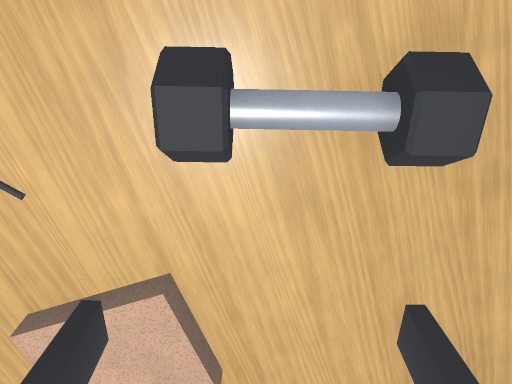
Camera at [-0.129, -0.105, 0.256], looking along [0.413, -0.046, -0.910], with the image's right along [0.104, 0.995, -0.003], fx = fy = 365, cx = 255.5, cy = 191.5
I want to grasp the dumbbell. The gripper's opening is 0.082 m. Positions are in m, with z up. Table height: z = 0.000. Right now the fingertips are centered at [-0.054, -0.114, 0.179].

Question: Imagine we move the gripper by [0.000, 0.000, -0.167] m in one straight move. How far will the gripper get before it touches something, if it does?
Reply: About 0.125 m
